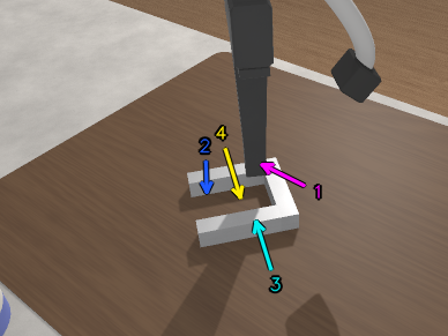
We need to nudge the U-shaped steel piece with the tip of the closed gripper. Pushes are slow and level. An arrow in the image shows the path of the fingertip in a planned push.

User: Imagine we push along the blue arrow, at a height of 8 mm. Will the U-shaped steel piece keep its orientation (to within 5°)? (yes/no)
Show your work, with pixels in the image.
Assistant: The push goes from [205, 161] to [206, 192].
In the image, it goes mostly down.
The center of mass is at [249, 197].
The push's line passes left of the center of mass.
Pushing down, left of the center of mass, turns it counterclockwise.
Answer: no
